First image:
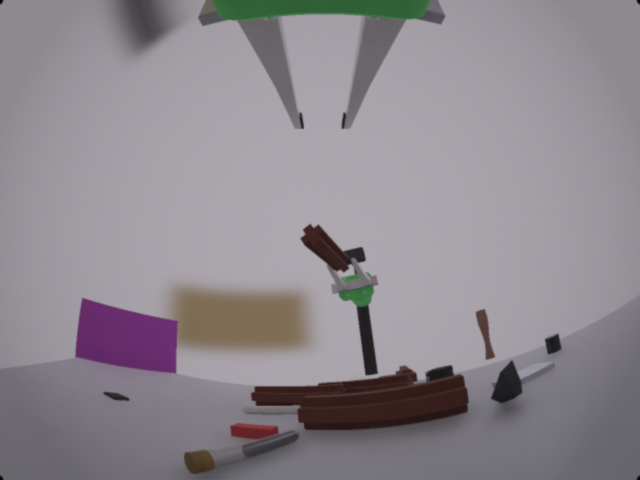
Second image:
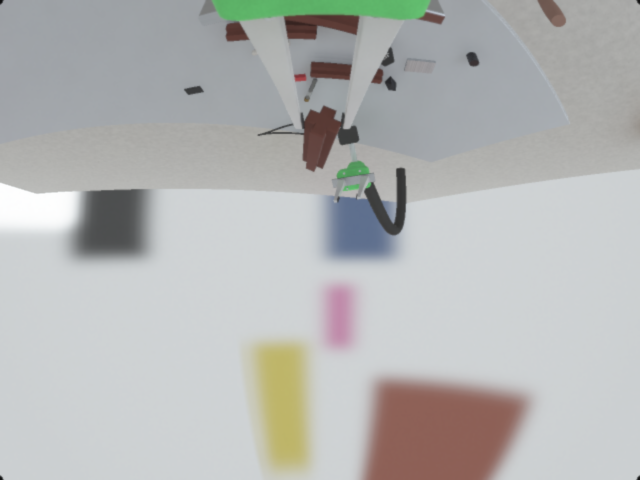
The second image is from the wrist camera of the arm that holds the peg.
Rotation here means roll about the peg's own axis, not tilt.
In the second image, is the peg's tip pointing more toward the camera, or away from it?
away
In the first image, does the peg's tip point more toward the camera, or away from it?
toward
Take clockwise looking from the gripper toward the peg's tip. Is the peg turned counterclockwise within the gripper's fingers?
no
